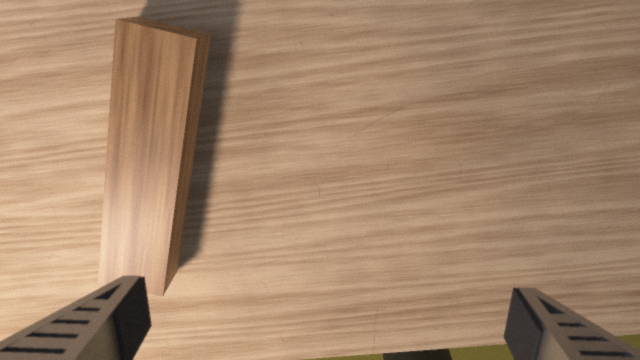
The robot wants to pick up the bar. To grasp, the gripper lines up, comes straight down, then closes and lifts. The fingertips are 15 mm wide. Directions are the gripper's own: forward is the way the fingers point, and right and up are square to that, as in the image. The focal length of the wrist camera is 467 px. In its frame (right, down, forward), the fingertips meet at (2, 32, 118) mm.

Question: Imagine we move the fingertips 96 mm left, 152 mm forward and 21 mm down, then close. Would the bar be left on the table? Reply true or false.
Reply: false

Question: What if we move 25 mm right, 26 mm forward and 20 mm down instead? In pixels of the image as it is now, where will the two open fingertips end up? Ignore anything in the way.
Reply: (262, 305) and (547, 314)

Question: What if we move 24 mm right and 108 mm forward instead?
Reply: (284, 162) and (480, 167)

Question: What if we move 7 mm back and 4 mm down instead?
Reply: (140, 330) and (515, 343)
